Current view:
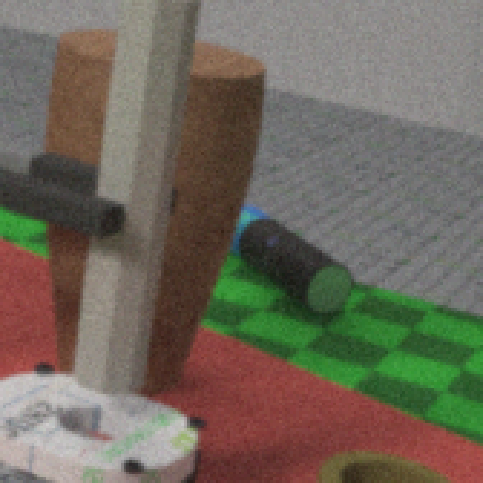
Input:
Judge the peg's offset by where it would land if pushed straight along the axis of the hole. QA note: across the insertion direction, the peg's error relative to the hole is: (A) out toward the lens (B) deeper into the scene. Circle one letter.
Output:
B
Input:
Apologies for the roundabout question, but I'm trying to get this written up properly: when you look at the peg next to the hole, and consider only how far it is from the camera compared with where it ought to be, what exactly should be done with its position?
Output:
Move it closer to the camera
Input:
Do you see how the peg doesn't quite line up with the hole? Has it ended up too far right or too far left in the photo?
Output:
It's ended up too far right.
